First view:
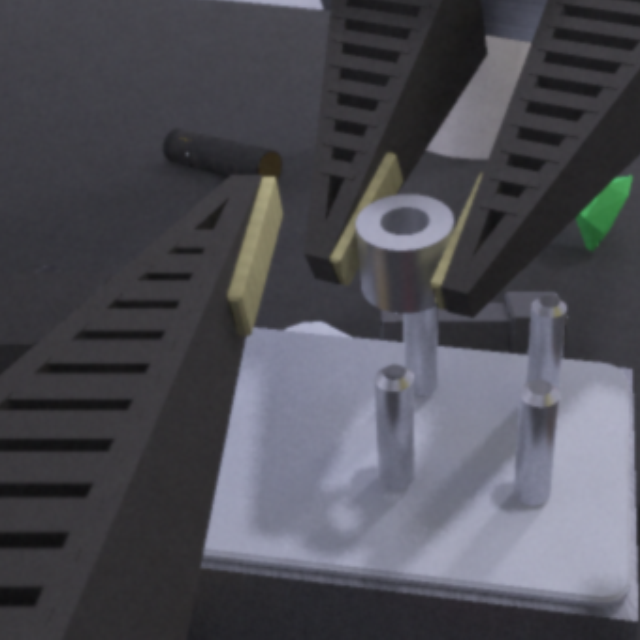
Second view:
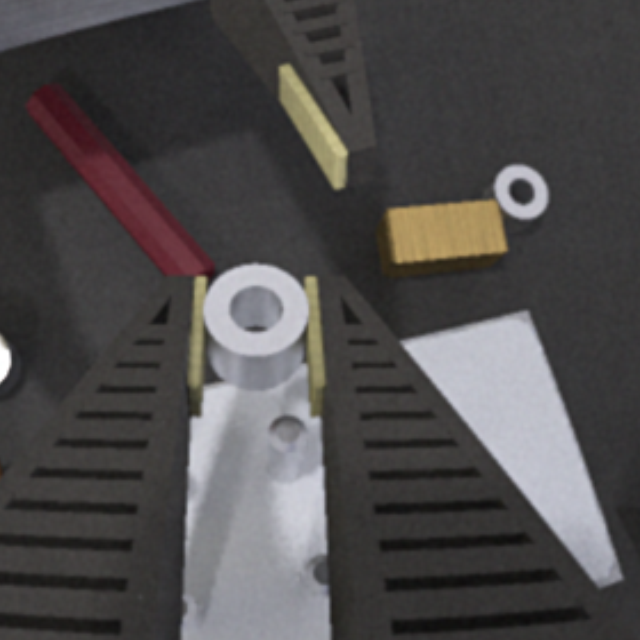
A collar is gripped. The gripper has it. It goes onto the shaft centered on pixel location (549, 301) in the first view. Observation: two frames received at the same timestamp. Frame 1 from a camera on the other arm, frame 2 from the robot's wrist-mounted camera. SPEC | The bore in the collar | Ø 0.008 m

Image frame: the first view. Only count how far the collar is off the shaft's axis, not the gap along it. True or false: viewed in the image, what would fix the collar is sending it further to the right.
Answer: True
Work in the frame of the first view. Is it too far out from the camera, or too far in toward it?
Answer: Too far in toward the camera, 33 mm.
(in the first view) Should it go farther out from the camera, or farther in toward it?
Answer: Farther out from the camera, 33 mm.
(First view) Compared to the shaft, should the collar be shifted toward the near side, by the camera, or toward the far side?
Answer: Toward the far side, 33 mm.
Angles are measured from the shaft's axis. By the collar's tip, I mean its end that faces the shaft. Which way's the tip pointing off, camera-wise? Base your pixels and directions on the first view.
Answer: Away from the camera.
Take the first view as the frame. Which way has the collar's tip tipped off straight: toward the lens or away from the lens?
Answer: Away from the lens, by 4°.
